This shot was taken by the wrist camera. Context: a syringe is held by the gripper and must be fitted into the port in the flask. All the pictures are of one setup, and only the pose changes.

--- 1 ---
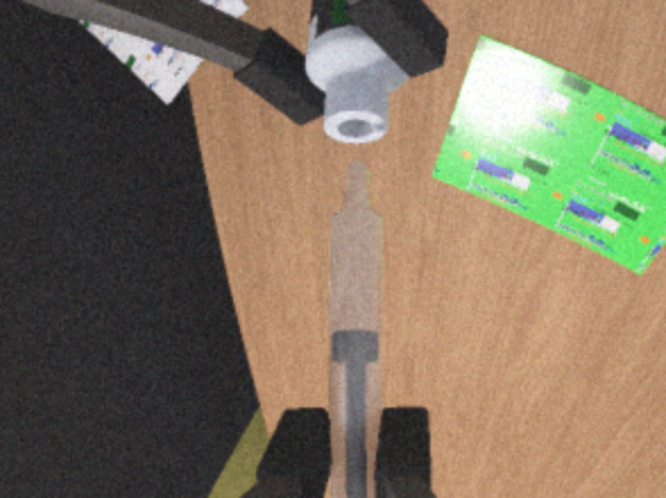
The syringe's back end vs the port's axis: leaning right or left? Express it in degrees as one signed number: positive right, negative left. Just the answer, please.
0
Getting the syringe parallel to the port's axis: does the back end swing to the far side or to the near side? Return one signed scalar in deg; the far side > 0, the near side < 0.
0
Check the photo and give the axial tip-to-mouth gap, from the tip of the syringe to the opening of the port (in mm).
10.8 mm

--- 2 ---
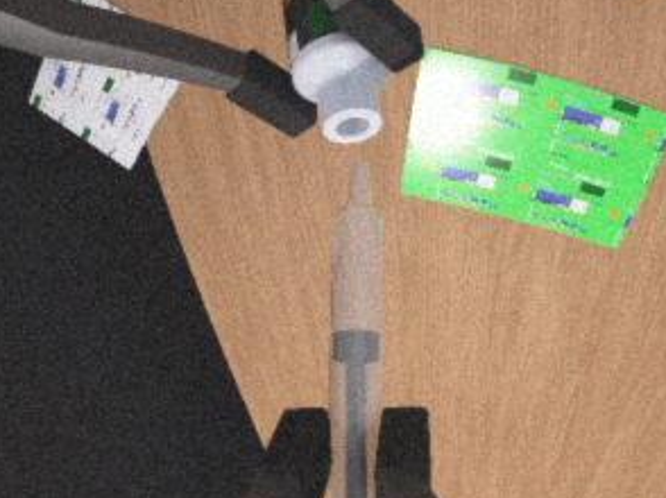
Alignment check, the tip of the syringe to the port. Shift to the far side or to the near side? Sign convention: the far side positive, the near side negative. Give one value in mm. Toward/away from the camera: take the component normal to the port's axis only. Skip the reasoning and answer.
+7.1
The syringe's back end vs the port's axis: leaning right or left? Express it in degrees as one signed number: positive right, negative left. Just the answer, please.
-11
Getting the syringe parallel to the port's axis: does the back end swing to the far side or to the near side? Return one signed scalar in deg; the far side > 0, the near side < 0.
-3
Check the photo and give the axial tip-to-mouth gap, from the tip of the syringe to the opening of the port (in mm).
16.9 mm

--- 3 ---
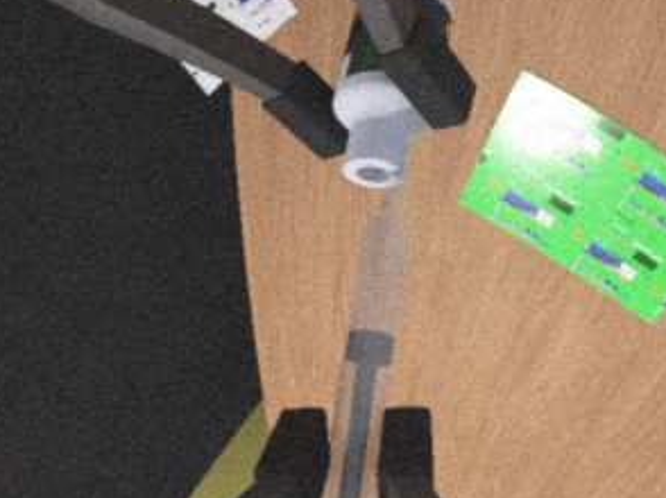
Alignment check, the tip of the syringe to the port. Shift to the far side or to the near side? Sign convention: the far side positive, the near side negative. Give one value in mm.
+2.7
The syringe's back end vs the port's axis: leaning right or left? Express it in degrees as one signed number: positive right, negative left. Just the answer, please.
-1
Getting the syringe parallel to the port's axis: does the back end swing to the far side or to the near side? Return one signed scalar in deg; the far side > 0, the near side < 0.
+3
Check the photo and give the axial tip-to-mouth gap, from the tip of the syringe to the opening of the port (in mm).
0.3 mm
